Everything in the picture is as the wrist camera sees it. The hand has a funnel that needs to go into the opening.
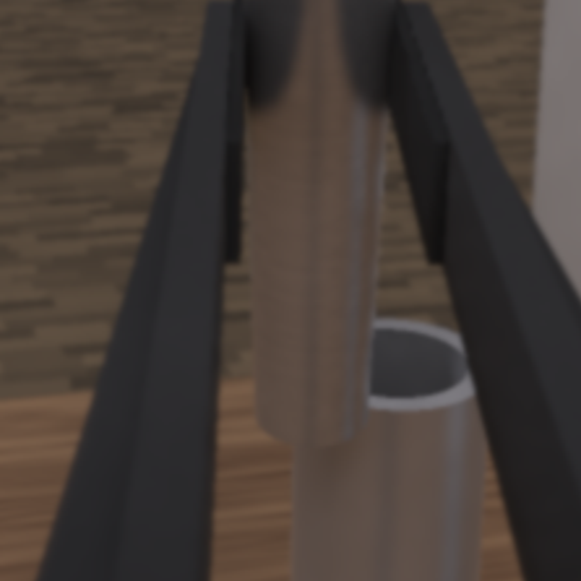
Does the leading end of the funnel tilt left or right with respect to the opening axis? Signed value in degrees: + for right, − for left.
0
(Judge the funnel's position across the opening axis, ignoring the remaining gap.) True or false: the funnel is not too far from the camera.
True
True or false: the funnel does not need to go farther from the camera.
False
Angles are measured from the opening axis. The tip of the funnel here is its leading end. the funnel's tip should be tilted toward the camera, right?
yes
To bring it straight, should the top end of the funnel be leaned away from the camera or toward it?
Lean it 4 degrees away from the camera.
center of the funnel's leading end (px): (311, 414)
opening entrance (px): (392, 361)
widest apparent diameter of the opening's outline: 151 px
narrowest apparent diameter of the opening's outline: 69 px
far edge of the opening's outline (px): (391, 328)
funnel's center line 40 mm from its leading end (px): (318, 8)
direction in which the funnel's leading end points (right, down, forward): [0.00, 0.95, 0.30]
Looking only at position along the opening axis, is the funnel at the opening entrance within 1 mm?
yes
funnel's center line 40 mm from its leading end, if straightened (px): (320, 1)
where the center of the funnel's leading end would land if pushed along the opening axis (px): (311, 418)
